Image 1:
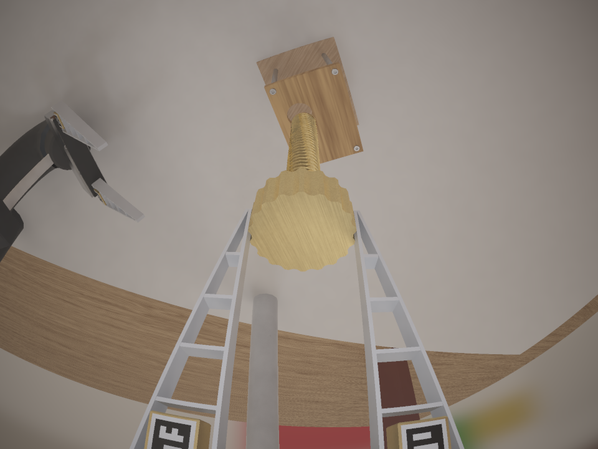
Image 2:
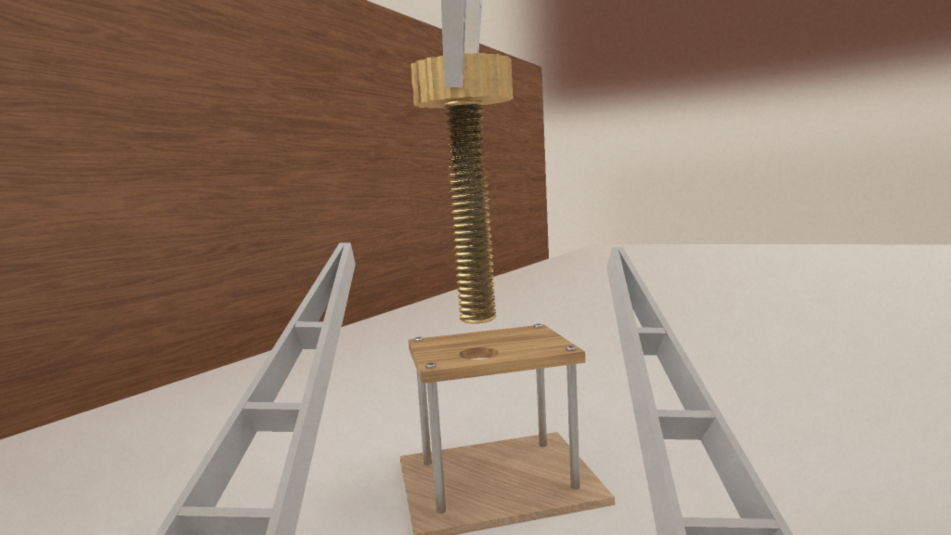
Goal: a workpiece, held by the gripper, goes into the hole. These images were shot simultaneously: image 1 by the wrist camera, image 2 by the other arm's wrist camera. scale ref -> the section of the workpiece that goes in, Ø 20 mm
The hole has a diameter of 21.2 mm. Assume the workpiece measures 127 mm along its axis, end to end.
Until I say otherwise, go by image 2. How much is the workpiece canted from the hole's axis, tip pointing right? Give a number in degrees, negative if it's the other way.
1
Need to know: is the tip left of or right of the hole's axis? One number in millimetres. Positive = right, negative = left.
1
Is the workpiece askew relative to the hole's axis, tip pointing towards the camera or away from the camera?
Away
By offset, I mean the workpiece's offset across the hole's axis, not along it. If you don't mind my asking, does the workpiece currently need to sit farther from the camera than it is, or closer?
closer
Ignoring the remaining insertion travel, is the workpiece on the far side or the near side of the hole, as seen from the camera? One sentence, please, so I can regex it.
It is on the far side.
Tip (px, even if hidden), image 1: (303, 123)
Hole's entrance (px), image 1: (299, 114)
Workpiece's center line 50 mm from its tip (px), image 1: (303, 153)
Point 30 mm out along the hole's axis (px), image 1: (301, 129)
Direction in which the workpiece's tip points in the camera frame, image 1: [0.02, -0.66, 0.75]
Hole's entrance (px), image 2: (478, 353)
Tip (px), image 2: (478, 318)
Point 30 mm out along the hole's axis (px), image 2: (475, 297)
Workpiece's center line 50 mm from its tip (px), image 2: (471, 223)
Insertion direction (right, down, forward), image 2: [0.06, 0.99, 0.15]
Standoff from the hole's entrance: 18 mm
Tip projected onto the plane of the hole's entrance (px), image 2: (479, 351)
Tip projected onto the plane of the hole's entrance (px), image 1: (302, 115)
